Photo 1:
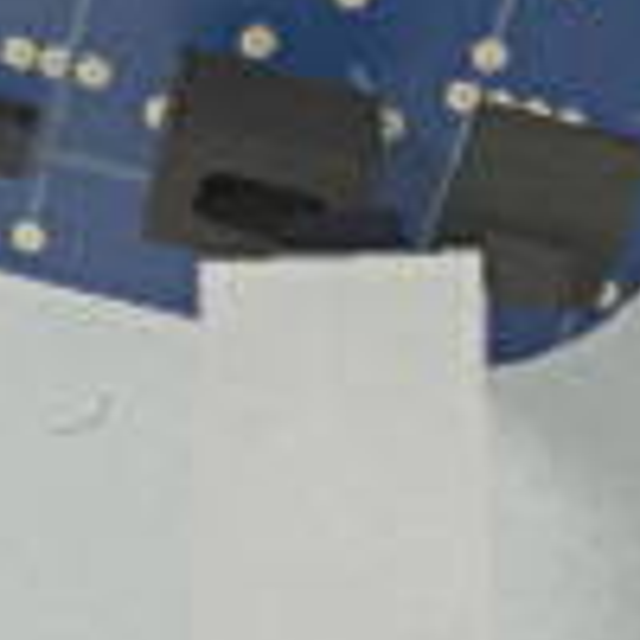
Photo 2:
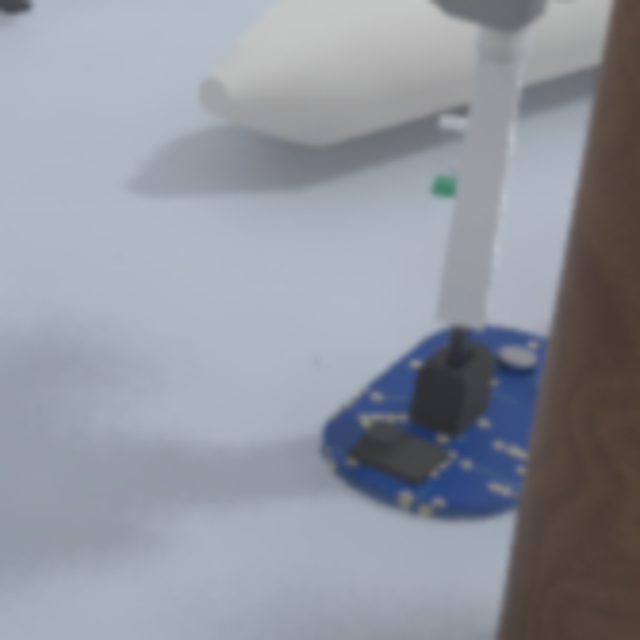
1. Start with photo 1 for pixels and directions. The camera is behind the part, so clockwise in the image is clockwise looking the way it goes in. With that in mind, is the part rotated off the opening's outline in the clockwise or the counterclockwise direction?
It's rotated off in the counterclockwise direction.
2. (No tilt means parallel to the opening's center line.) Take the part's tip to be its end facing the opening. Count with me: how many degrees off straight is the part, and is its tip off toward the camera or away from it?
2 degrees, toward the camera.
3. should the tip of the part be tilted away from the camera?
yes
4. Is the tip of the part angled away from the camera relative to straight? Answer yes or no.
no
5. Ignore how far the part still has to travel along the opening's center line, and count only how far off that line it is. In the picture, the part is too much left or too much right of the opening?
Too much right
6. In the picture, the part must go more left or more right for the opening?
More left
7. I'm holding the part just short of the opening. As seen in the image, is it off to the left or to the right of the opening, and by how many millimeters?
To the right, 3.8 mm
